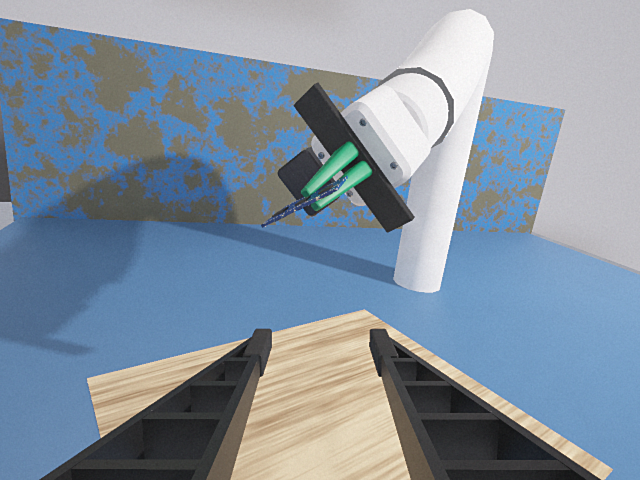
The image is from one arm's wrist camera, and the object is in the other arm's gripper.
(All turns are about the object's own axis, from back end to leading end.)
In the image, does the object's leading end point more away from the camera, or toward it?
Toward
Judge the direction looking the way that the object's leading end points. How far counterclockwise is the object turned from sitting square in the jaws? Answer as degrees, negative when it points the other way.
10
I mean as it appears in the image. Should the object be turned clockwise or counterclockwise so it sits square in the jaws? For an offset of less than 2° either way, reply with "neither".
Counterclockwise
